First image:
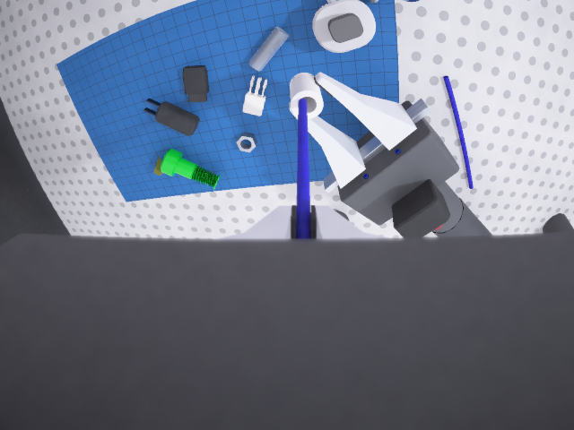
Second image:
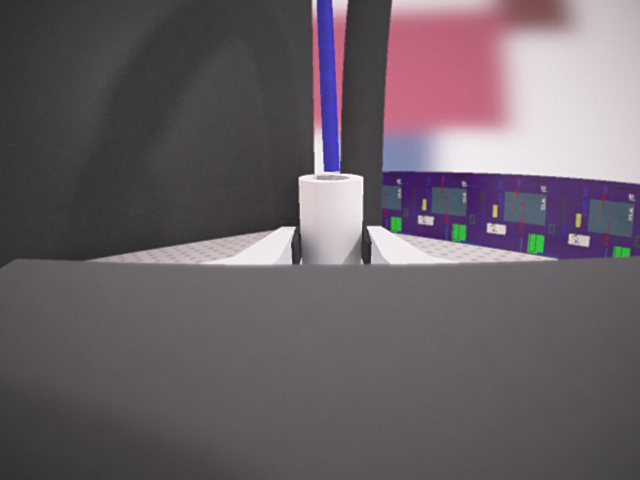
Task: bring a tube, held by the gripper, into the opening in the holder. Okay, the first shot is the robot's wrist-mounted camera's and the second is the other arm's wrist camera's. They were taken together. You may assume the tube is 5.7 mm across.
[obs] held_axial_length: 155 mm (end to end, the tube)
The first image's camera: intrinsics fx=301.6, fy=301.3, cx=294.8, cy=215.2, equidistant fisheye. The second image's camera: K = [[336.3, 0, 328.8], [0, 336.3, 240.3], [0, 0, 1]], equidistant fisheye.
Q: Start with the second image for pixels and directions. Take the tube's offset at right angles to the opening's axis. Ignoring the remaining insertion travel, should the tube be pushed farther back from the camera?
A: No.
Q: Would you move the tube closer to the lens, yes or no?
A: Yes
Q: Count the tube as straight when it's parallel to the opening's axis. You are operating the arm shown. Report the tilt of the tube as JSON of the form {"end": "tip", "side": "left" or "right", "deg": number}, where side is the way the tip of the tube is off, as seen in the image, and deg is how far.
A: {"end": "tip", "side": "right", "deg": 2}
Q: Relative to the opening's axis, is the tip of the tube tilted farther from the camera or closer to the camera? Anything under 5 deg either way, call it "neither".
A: neither
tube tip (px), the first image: (302, 102)
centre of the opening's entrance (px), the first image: (307, 105)
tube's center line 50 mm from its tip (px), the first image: (302, 144)
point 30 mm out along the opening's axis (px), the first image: (310, 127)
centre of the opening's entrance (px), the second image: (331, 177)
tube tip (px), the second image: (331, 171)
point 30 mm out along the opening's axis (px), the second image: (330, 89)
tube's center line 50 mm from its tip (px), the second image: (325, 33)
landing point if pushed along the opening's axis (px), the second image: (331, 175)
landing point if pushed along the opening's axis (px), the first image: (302, 101)
